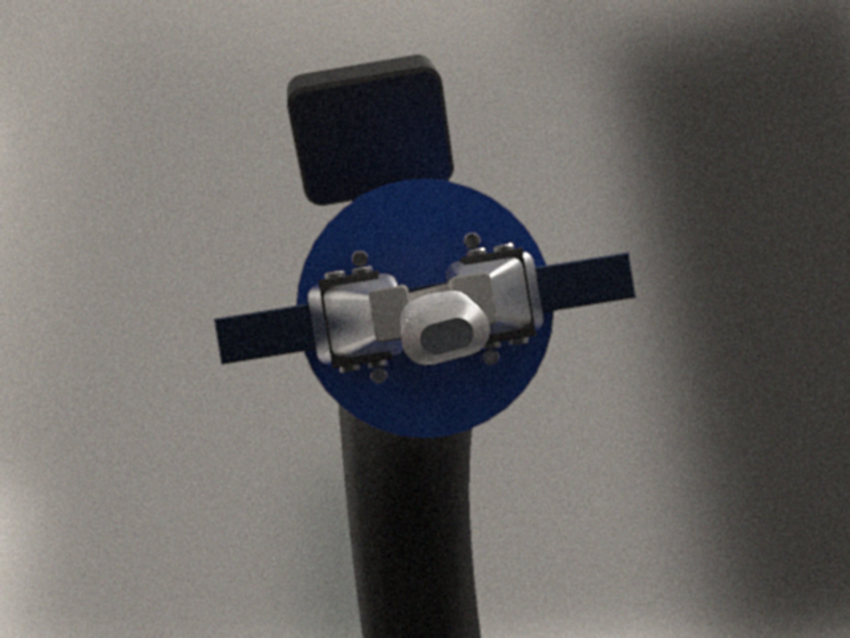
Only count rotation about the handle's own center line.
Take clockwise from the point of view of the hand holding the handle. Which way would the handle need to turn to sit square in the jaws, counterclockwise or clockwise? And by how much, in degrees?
counterclockwise, 5°
